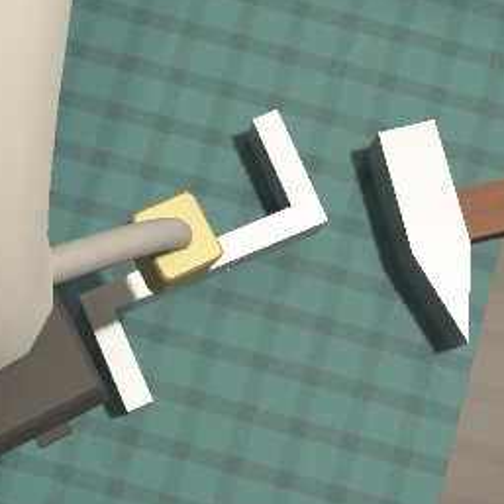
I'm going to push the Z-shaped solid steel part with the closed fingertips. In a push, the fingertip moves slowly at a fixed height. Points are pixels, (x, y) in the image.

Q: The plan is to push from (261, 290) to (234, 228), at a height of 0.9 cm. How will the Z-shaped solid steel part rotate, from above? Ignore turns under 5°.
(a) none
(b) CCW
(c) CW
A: b
